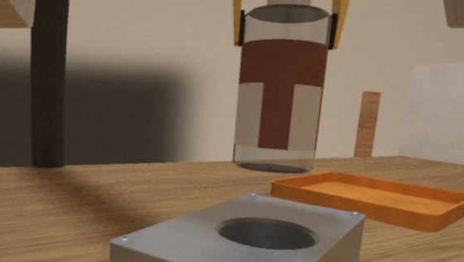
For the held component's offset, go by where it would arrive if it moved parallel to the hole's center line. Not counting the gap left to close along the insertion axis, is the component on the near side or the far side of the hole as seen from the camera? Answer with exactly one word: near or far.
far
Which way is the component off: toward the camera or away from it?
Away from the camera, 34.3 mm.
